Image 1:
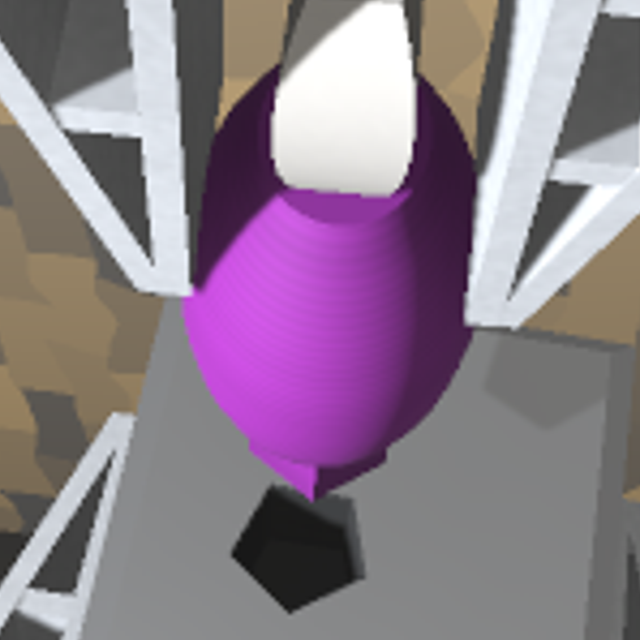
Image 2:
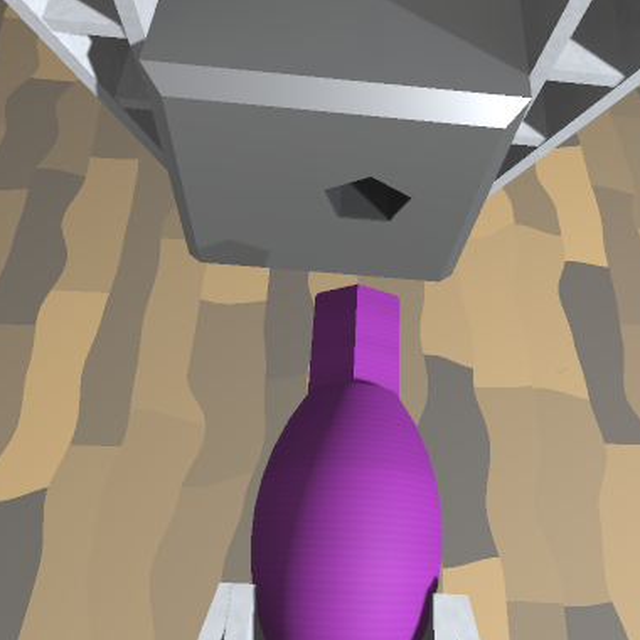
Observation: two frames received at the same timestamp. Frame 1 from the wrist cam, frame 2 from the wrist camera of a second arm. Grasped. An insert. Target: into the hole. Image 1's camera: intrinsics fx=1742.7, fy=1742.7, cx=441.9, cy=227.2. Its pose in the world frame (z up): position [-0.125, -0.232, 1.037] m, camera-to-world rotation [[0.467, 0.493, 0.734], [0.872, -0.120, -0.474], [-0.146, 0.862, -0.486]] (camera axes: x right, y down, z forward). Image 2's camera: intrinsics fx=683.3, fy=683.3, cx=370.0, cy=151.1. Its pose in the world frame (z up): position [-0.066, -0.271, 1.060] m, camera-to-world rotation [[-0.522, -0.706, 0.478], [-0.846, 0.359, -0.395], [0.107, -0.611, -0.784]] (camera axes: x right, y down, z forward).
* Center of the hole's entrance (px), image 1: (301, 544)
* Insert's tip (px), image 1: (319, 440)
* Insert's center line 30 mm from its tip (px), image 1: (344, 146)
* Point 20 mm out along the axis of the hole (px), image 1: (314, 415)
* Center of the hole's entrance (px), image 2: (366, 201)
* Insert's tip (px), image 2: (357, 298)
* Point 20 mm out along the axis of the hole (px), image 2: (356, 396)
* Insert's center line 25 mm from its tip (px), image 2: (344, 595)
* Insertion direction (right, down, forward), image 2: [0.04, -0.81, 0.58]
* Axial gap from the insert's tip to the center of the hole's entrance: 0.0095 m
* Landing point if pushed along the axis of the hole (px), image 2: (362, 216)
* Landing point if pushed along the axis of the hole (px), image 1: (312, 499)
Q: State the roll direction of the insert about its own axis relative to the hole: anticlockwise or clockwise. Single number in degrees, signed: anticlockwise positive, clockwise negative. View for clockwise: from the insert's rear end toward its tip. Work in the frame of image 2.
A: 5
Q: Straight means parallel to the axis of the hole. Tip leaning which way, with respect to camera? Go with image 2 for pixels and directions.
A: Toward the camera.
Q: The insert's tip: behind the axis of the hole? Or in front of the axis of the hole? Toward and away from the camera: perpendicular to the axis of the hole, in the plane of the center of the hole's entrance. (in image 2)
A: Behind
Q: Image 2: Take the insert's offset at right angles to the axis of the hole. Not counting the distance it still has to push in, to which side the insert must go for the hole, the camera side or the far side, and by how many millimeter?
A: To the camera side, 3.2 mm.
